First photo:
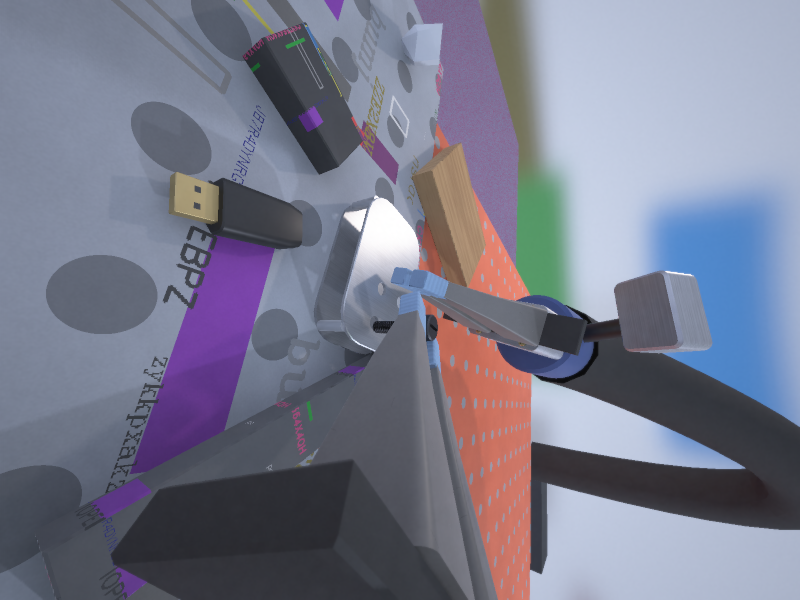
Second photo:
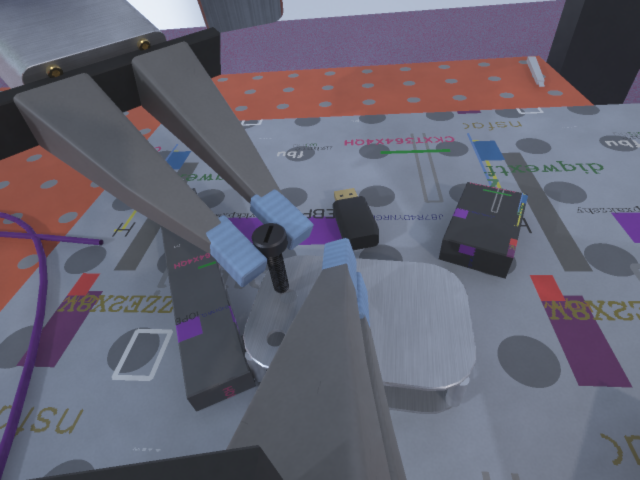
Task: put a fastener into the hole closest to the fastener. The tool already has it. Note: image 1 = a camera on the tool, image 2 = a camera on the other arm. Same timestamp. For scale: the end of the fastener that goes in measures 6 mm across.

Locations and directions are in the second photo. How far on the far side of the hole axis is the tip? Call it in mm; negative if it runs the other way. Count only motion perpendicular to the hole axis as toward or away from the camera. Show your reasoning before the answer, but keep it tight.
The second photo: tip at (281, 287), hole at (288, 296)
The first photo: tip at (375, 326), hole at (374, 322)
Let g be the gap along the axis, d the offset away from the second photo's camera, and s the offset to the right in the second photo
s ≈ -1.7 mm
In the second photo it looks 3.9 mm out along the axis: 0.64 g + 0.77 d + 0.01 s = 3.9
In the first photo it looks 0.7 mm out along the axis: 0.79 g - 0.61 d - 0.05 s = 0.7
Solving: g = 2.9 mm, d = 2.7 mm
=> 2.7
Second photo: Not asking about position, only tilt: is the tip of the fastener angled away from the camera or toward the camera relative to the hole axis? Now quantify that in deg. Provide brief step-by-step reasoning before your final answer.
Tip at (281, 287)
20 mm back along its center line: (273, 253)
If it were straight, that would be at (273, 250)
The difference has a component of 2.8 px toward the camera
At about 1.97 px/mm, that's 2.8 / 1.97 = 1.4 mm
Its rear end leans asin(1.4 / 20) = 4° that way, so its tip points away from the camera
=> 4 deg away
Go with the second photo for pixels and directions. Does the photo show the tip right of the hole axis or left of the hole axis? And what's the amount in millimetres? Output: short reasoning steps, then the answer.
Tip at (281, 287), hole at (288, 296)
Gap along the axis ≈ 2.8 mm
Pushed straight in, it lands at (282, 292)
Its miss has a component of 4.4 px left
Scale that way ≈ 2.59 px/mm
Offset = 4.4 / 2.59 = 1.7 mm
=> 1.7 mm left
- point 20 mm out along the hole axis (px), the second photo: (280, 260)
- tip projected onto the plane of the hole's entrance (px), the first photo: (371, 326)
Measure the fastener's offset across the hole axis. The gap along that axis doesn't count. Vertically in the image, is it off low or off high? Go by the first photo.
Low
